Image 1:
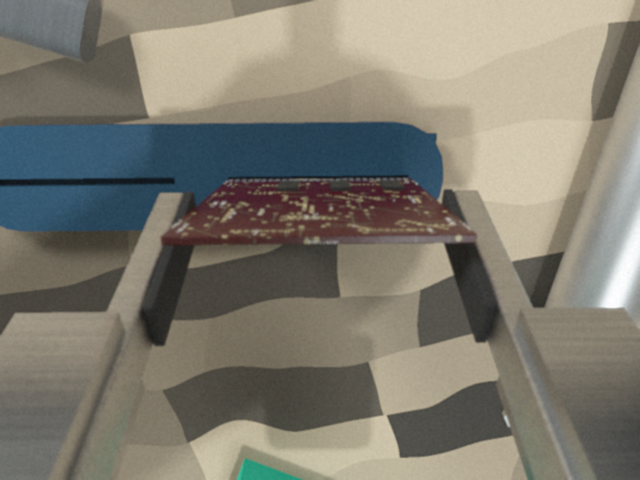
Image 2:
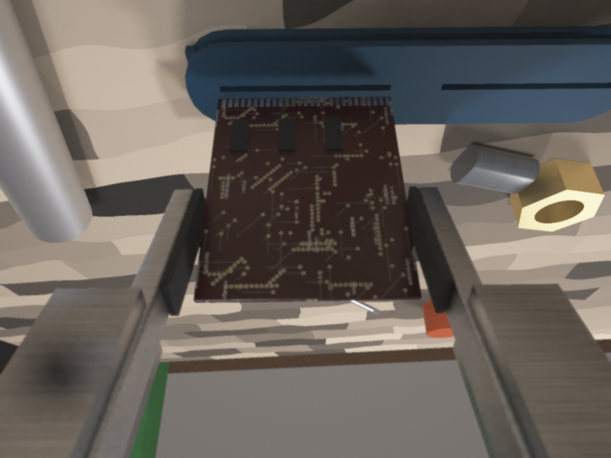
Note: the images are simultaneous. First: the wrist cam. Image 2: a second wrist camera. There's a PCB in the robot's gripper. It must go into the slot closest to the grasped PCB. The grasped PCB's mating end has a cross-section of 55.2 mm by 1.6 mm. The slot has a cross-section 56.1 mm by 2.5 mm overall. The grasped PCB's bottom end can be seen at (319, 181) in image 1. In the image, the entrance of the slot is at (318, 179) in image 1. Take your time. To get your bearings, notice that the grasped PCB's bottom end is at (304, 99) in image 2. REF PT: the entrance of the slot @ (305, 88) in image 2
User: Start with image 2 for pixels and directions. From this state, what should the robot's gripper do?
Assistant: It's lined up and straight, so guide it straight in.
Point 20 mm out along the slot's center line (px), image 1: (318, 190)
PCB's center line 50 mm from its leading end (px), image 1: (318, 217)
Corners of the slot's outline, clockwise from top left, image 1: (227, 176), (408, 175), (408, 183), (228, 184)
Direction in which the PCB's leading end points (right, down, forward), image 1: [0.00, -0.26, 0.97]
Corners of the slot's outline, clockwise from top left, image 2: (219, 86), (391, 84), (390, 90), (220, 92)
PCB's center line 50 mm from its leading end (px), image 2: (306, 234)
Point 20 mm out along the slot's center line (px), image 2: (305, 134)
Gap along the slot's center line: 4.6 mm
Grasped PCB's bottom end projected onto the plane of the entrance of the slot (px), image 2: (304, 88)
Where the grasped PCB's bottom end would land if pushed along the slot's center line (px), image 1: (319, 179)
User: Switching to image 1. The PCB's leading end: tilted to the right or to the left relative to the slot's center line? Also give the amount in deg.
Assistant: 0°
